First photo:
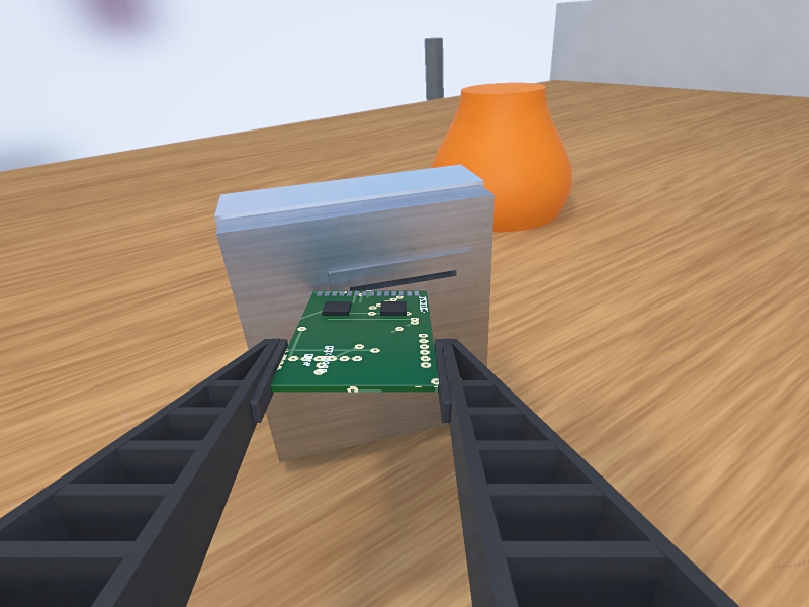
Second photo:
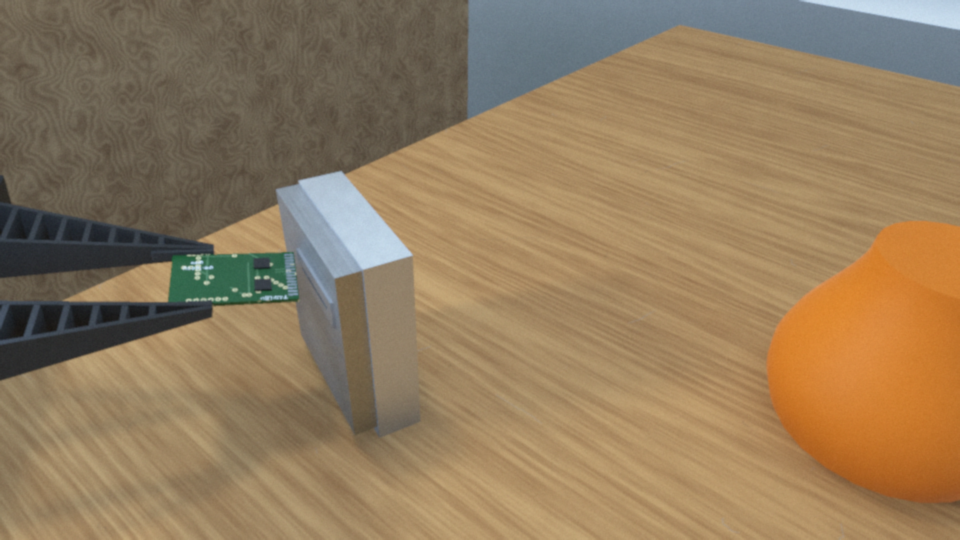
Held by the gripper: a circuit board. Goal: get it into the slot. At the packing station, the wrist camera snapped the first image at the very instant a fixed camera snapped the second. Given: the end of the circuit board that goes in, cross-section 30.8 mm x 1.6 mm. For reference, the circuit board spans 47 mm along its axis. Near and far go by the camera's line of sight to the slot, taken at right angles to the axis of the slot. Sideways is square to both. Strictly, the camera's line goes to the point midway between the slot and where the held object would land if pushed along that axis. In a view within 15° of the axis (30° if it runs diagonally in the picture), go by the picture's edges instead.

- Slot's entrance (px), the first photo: (404, 281)
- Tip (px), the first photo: (370, 293)
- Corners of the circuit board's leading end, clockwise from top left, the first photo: (313, 290), (426, 290), (426, 296), (314, 296)
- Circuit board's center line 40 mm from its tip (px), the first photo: (358, 369)
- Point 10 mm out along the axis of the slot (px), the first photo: (413, 298)
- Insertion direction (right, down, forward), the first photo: [-0.24, -0.49, 0.84]
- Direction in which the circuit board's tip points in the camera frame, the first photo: [0.00, -0.40, 0.92]
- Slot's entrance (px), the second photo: (314, 287)
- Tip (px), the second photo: (296, 275)
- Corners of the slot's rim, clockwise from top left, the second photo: (301, 265), (326, 307), (327, 311), (302, 269)
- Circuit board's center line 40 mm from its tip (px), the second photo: (189, 280)
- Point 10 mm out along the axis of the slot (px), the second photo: (289, 294)
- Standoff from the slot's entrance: 3.8 mm
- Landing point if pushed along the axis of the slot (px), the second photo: (305, 273)
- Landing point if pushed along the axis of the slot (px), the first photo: (367, 287)

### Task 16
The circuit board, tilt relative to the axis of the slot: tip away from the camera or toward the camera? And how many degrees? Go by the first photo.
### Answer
Away, 11°

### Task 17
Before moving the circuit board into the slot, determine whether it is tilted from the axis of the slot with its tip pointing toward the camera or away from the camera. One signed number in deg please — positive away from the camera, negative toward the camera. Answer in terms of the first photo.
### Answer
11

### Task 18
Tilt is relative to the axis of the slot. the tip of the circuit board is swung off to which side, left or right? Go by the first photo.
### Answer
right

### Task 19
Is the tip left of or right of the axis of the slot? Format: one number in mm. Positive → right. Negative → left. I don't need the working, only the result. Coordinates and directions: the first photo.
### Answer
-10.0

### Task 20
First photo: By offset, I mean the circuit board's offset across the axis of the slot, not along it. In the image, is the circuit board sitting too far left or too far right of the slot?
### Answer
Left

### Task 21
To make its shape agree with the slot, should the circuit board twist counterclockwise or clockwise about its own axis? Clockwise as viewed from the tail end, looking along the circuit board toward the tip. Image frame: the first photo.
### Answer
Counterclockwise
